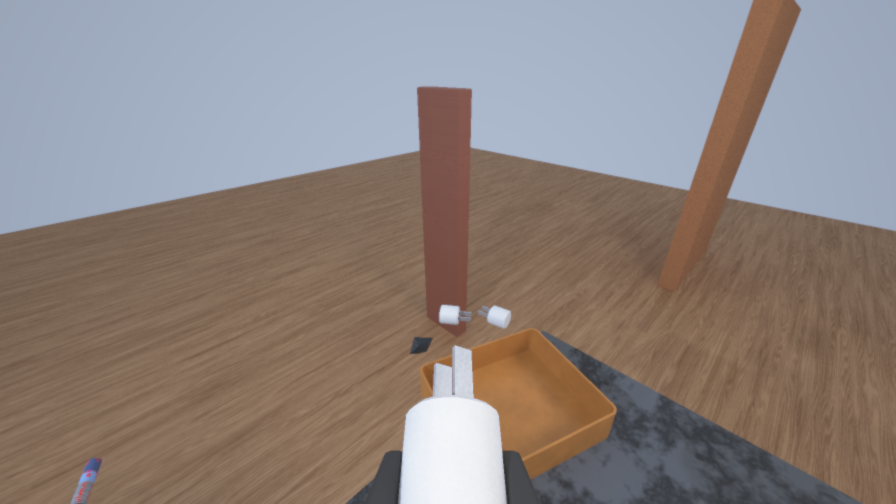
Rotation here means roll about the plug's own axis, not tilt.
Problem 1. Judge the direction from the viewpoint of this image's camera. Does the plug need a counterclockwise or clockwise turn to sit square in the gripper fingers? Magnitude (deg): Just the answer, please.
counterclockwise, 30 degrees
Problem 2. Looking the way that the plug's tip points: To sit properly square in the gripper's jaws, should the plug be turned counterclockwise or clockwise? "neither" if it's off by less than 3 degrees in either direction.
counterclockwise
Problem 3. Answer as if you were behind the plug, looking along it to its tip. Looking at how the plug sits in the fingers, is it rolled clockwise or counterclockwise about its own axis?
clockwise
